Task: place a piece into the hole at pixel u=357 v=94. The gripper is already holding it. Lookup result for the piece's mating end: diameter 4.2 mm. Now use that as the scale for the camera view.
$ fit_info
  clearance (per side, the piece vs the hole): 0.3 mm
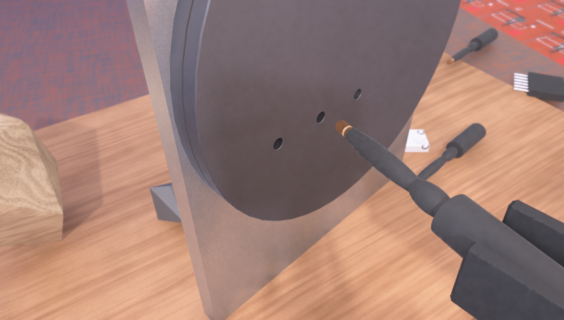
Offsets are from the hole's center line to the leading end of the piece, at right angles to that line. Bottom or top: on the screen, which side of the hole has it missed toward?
bottom
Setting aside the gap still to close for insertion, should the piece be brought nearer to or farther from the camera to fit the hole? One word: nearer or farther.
farther
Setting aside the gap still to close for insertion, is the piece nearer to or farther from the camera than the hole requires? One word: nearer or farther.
nearer
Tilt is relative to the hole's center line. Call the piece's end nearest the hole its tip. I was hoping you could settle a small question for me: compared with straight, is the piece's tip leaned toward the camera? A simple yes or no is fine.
No
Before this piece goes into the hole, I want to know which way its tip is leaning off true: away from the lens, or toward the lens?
Away from the lens
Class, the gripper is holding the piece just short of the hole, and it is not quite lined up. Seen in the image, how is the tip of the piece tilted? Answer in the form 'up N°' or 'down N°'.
up 7°
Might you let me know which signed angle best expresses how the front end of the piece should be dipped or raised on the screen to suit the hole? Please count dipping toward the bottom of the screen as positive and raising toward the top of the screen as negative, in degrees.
+7°
